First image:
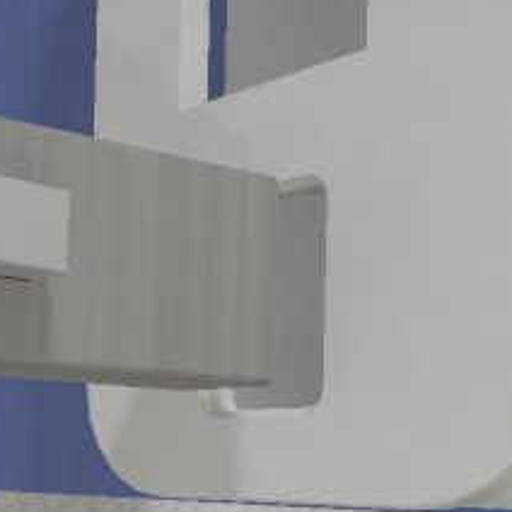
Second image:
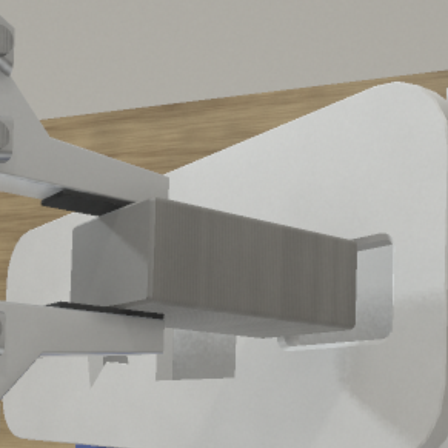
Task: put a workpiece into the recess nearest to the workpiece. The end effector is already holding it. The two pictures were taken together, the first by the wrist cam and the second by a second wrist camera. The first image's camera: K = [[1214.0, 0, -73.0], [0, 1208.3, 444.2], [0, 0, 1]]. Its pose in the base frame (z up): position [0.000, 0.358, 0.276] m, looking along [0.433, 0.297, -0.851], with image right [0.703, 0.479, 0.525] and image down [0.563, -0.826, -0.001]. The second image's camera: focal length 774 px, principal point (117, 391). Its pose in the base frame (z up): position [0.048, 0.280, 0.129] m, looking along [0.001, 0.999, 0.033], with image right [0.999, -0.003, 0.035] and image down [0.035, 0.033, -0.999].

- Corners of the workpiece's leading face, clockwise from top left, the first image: (187, 202), (277, 181), (272, 381), (182, 386)
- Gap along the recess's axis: 6.1 mm
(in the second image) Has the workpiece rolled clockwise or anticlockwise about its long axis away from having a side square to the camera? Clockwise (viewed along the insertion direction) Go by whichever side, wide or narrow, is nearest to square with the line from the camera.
Anticlockwise
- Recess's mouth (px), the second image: (331, 295)
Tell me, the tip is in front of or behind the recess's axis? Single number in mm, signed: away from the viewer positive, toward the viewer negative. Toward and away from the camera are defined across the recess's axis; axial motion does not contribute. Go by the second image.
1.2
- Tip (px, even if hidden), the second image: (307, 293)
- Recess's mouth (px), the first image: (259, 301)
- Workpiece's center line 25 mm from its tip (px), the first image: (84, 267)
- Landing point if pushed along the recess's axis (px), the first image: (259, 292)
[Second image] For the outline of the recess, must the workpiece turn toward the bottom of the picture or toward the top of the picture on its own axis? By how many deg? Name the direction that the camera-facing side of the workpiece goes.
0.0°
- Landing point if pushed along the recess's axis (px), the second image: (326, 296)
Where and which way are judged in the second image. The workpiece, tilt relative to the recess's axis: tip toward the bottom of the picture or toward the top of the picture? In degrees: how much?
0.0°
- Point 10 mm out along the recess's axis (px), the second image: (298, 290)
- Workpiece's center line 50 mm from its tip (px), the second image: (109, 261)
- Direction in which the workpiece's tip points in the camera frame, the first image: [0.85, 0.03, 0.52]
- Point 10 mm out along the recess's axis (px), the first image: (206, 294)
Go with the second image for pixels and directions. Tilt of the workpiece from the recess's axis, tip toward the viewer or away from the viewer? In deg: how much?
0.0°
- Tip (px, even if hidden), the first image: (228, 288)
